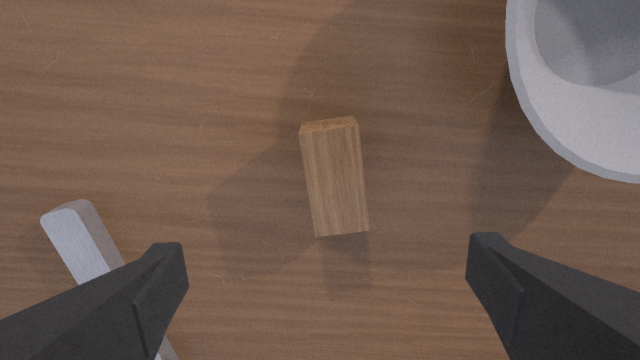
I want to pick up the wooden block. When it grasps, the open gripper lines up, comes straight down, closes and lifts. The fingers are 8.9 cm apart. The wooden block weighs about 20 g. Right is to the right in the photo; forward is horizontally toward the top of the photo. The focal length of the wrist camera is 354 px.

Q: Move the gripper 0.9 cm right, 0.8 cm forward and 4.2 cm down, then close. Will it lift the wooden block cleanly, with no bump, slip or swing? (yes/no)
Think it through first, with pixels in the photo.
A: Open fingertips: (240, 192) and (451, 185)
Their height above the table: 3.5 cm
Way in: clear.
Between the pads: nothing. They close 0.8 cm short of it.
Answer: no

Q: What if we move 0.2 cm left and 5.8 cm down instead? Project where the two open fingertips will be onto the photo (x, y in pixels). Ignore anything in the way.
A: (226, 196) and (414, 190)
